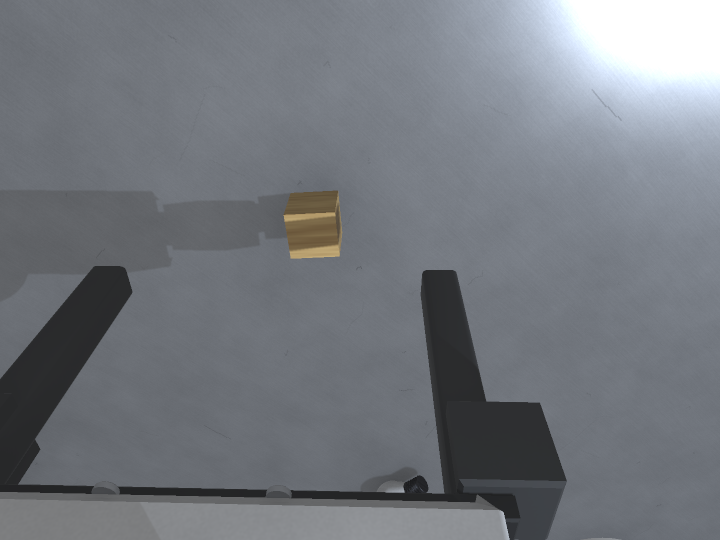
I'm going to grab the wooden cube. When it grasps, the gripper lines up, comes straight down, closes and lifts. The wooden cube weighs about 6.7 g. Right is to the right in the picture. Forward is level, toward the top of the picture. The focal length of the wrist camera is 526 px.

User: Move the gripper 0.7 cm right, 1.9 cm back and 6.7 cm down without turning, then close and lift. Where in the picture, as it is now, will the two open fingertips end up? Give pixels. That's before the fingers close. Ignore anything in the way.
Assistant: (207, 235) and (422, 237)

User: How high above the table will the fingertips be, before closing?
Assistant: 0.4 cm

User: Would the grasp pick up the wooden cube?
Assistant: Yes
